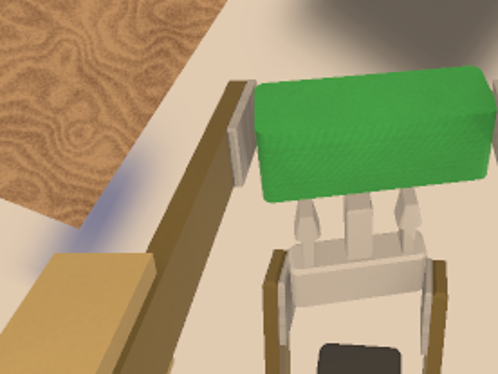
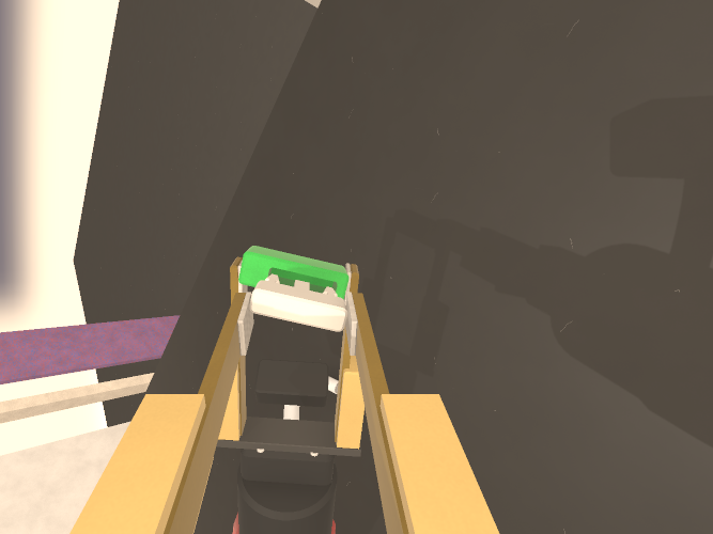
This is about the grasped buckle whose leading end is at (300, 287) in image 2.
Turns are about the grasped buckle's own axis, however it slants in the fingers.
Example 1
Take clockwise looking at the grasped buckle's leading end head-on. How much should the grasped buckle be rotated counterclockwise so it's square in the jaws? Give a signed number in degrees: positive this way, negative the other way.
-13

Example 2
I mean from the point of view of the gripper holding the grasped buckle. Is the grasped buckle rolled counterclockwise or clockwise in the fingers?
Clockwise

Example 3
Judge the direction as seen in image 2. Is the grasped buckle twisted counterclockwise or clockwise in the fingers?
Clockwise

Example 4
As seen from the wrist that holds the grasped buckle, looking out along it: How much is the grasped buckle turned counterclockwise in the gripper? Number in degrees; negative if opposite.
-13
